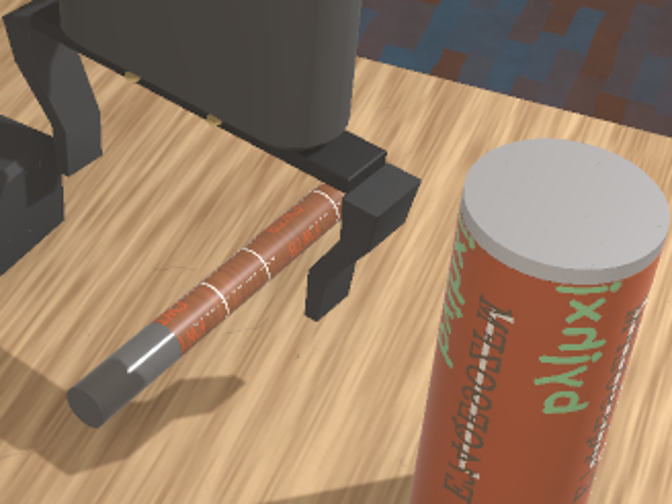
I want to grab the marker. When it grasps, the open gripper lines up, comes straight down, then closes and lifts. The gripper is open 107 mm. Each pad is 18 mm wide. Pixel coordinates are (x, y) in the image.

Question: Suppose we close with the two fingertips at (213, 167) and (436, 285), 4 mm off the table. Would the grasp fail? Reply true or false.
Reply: false
